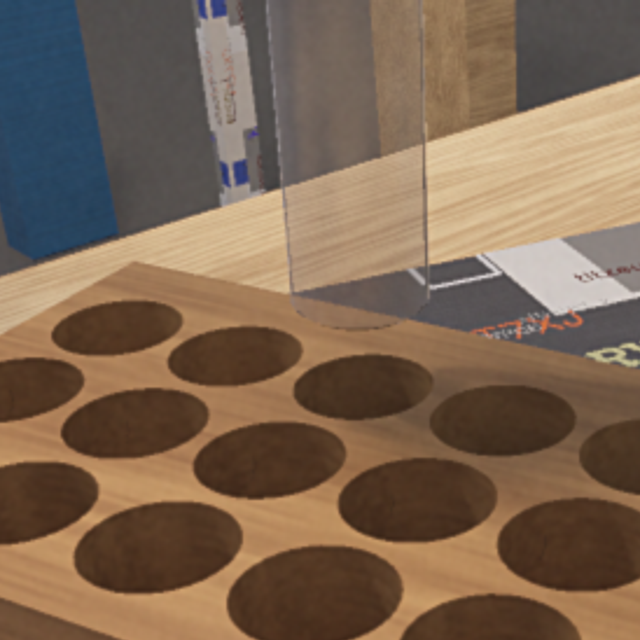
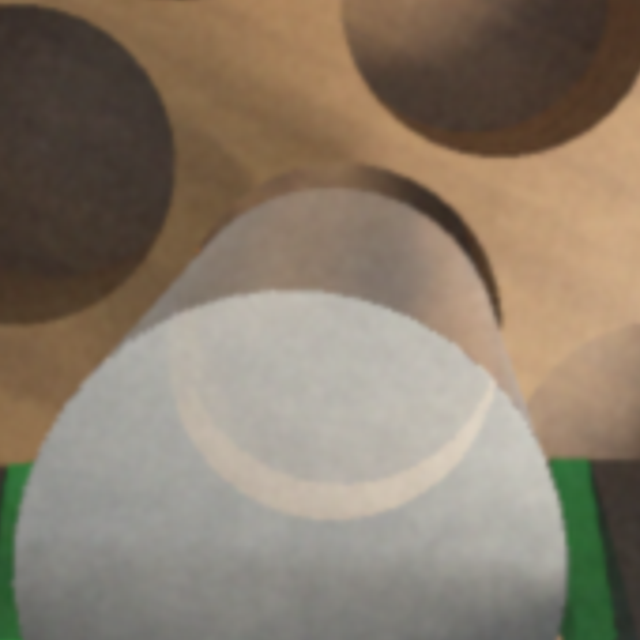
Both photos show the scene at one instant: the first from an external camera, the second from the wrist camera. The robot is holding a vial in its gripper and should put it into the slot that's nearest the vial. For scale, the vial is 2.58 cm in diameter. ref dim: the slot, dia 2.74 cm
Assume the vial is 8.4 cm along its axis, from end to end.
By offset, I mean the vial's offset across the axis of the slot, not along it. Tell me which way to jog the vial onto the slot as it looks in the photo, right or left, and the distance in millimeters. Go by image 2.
Right, 1.0 millimeters
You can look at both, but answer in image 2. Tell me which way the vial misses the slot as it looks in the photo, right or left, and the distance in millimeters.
Left, 1.0 millimeters
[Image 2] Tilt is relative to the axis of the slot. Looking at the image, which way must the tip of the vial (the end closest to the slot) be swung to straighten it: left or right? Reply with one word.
left
